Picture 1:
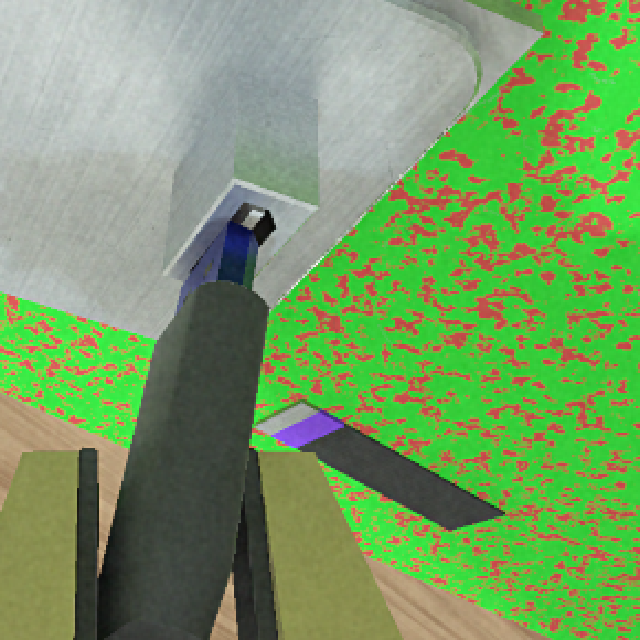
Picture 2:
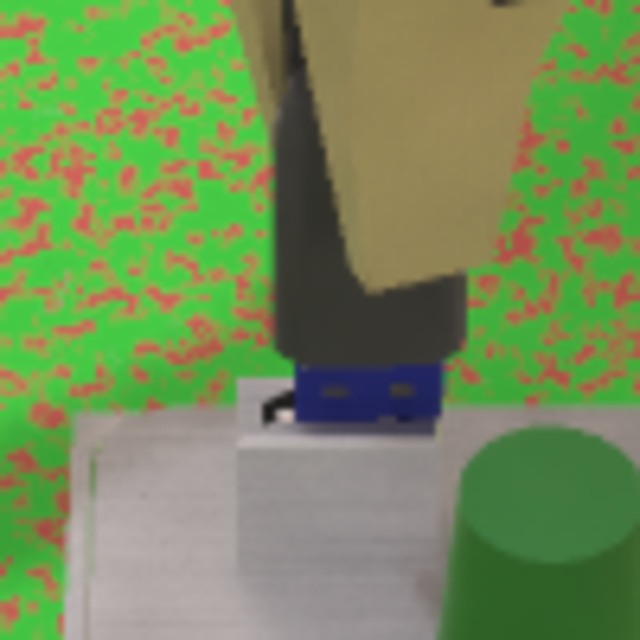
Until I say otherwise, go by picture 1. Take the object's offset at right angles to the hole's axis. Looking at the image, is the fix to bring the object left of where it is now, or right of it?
The fix is to bring it right.
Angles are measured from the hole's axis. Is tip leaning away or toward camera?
away
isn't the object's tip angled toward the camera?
no
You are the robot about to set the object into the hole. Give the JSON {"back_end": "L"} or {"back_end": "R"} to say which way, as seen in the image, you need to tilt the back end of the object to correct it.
{"back_end": "R"}
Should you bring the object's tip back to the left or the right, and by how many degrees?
The left, 5°
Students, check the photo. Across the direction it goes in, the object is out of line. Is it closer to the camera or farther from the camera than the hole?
Farther
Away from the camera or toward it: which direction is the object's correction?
Toward the camera.
